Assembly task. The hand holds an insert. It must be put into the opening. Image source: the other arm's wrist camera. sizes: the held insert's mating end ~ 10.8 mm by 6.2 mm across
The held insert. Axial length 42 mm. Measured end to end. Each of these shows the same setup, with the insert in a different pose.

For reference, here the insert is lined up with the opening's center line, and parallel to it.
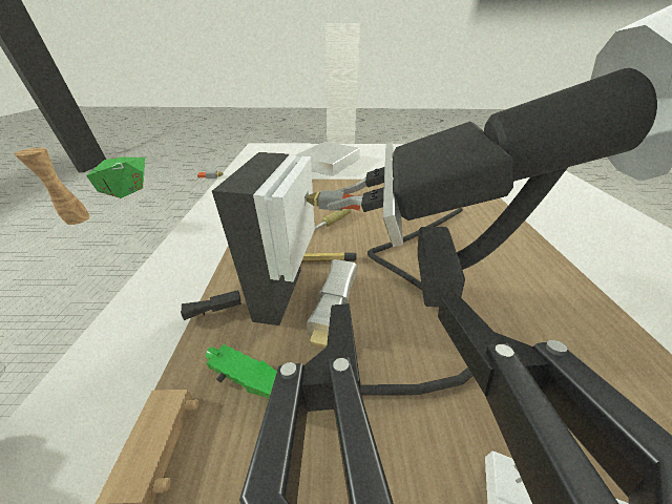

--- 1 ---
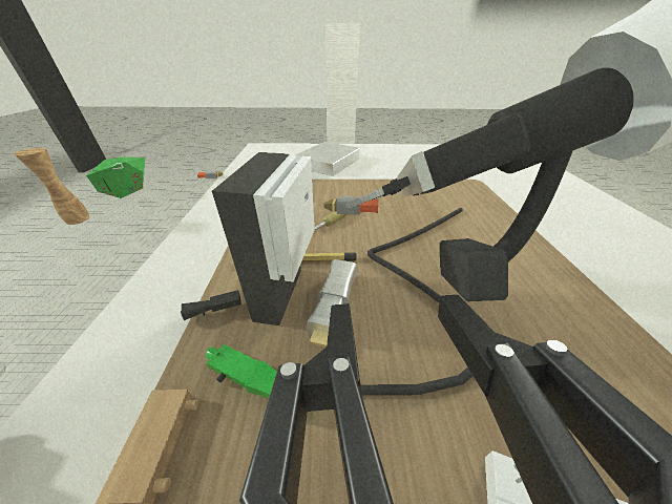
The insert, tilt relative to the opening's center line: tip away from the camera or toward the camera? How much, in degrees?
Away, 1 degree
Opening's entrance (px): (306, 198)
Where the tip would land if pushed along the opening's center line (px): (307, 203)
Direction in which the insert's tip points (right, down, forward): [-0.99, -0.05, 0.15]
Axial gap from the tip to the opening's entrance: 13.7 mm

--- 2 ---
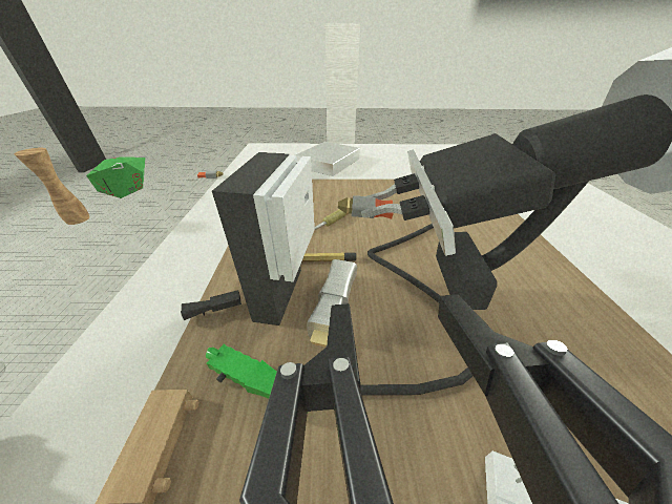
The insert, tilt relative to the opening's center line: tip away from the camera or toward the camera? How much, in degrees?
Toward, 6 degrees
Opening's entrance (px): (306, 198)
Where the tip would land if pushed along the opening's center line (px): (307, 202)
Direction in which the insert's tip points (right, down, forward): [-1.00, -0.09, 0.02]
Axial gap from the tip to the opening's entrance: 24.5 mm

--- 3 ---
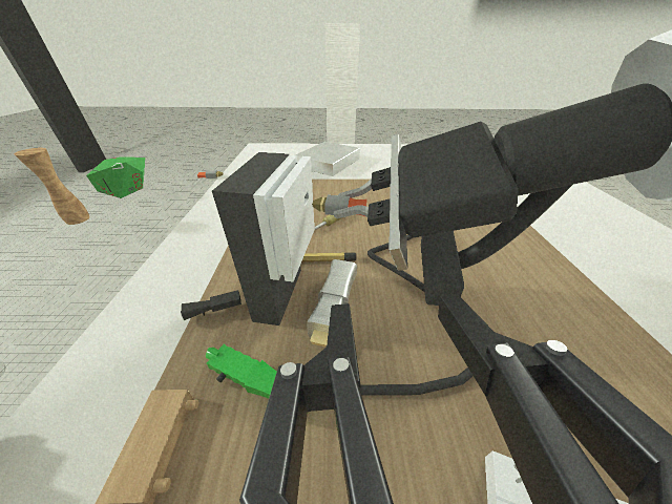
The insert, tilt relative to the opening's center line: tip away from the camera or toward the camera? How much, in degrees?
Toward, 1 degree
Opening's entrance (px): (306, 198)
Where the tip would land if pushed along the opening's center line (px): (306, 203)
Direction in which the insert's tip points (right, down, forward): [-0.99, -0.09, 0.11]
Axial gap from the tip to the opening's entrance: 4.6 mm

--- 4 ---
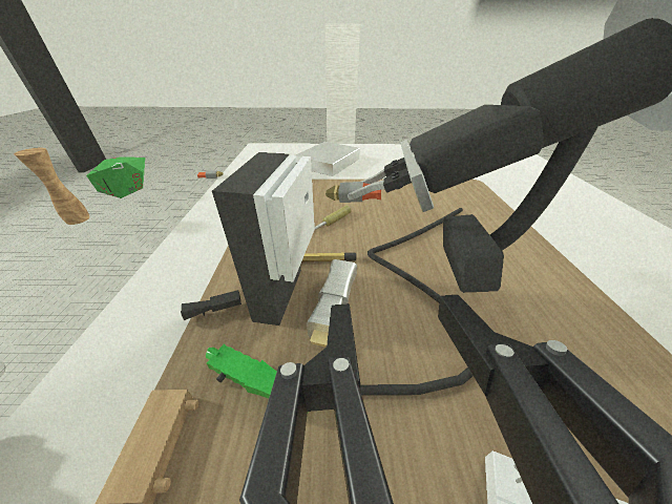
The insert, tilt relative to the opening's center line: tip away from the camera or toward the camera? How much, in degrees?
Away, 3 degrees
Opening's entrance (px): (306, 198)
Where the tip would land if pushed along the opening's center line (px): (307, 191)
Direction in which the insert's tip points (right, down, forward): [-0.98, 0.00, 0.19]
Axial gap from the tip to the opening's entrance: 14.6 mm
